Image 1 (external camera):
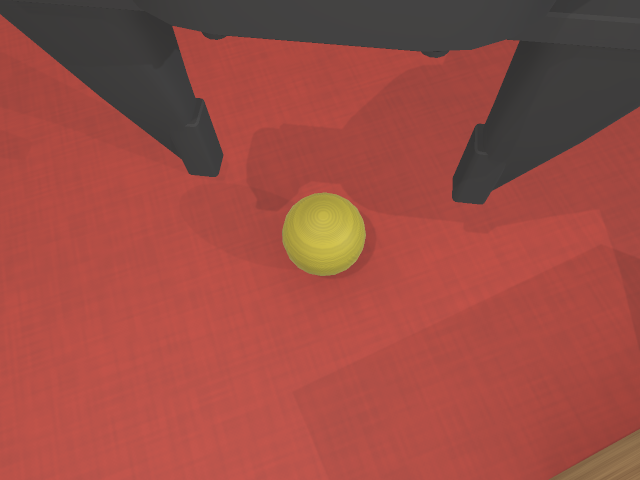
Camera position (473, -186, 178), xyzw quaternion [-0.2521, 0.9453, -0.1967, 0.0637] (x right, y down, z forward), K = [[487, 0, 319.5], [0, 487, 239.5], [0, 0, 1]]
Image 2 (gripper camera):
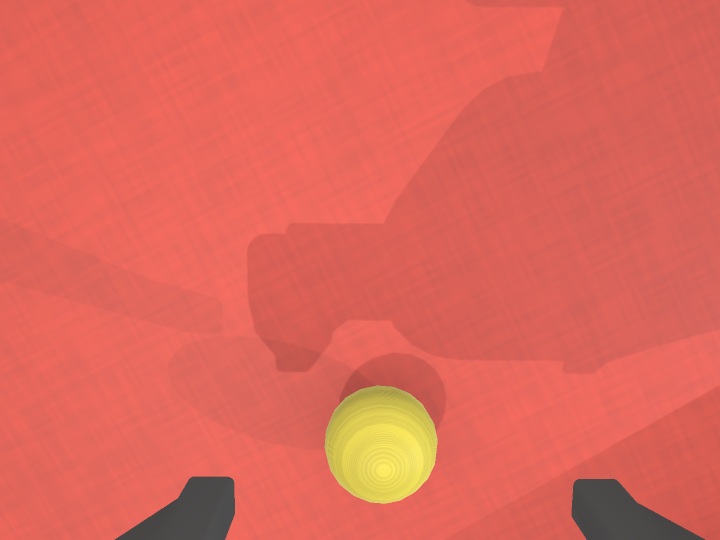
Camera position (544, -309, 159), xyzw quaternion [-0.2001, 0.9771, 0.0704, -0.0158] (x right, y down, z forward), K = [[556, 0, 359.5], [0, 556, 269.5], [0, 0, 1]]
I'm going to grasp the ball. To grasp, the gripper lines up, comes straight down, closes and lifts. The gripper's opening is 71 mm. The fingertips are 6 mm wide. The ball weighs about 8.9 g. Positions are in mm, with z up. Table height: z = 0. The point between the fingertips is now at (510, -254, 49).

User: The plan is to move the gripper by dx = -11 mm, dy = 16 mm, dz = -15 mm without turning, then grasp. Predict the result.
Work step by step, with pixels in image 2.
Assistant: Open fingertips: (264, 537) and (557, 538)
Their height above the table: 35 mm
Way in: clear.
Between the pads: nothing. They close 10 mm short of it.
Answer: The fingers miss it, and close on air.

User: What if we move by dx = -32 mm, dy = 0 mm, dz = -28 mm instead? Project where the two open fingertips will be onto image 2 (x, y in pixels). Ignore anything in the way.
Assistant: (371, 482) and (639, 484)

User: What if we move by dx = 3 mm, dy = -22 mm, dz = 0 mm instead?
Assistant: (259, 398) and (604, 401)

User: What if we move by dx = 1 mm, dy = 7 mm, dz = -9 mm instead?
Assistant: (228, 496) and (538, 498)
